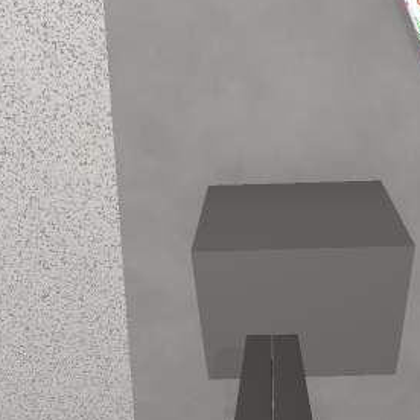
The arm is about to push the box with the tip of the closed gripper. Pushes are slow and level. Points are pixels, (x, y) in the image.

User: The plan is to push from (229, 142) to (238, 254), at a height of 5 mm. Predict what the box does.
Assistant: It slides, and turns counterclockwise by about 30° (seen from above).
